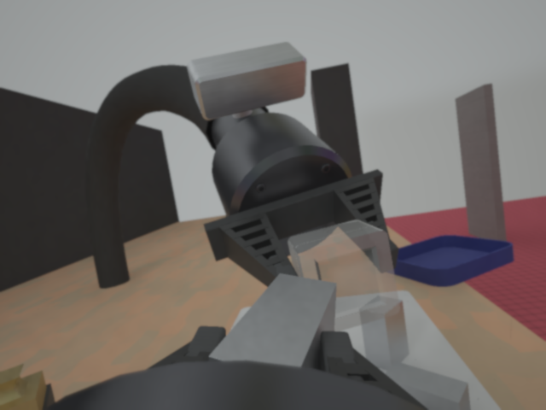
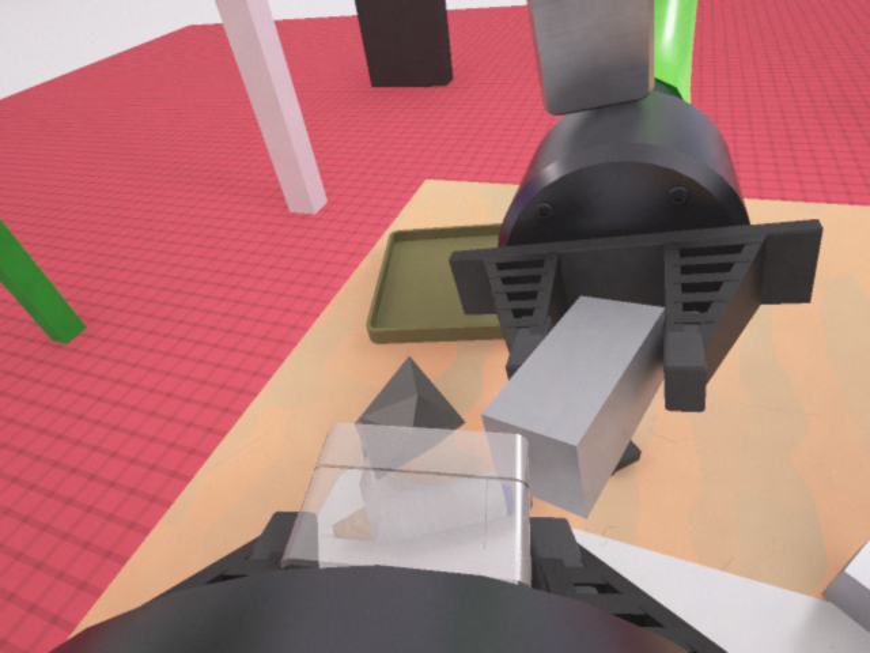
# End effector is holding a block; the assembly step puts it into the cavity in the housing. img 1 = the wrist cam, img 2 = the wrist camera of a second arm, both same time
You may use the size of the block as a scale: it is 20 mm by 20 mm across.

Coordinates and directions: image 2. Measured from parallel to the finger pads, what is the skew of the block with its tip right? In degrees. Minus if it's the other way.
-18
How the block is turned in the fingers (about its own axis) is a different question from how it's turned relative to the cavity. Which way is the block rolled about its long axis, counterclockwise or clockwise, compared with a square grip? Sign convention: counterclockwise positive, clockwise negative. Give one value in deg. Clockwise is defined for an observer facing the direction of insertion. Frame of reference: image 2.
+1
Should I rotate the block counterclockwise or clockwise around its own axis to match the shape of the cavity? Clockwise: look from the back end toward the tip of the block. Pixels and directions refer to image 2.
counterclockwise
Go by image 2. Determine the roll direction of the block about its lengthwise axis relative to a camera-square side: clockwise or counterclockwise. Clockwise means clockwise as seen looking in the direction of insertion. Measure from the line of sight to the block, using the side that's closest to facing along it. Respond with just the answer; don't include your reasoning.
clockwise
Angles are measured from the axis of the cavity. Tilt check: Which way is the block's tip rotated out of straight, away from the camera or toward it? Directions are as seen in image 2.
The tip is rotated 2° away from the camera.
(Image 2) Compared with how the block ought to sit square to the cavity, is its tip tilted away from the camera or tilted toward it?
Away from the camera
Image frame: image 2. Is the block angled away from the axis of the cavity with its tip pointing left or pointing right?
left
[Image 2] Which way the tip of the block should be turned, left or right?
It should be turned to the right.
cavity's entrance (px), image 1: (351, 283)
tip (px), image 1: (306, 304)
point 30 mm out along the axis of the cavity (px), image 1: (392, 323)
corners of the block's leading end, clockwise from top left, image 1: (279, 273), (336, 283), (334, 336), (279, 324)
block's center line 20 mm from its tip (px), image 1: (287, 338)
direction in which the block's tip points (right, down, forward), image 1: [0.36, -0.21, 0.91]
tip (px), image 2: (533, 466)
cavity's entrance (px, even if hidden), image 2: (431, 486)
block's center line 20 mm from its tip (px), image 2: (578, 400)
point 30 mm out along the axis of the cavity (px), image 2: (447, 373)
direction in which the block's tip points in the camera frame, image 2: [-0.59, 0.54, -0.59]
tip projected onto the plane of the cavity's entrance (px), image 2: (533, 494)
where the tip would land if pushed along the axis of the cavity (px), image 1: (302, 297)
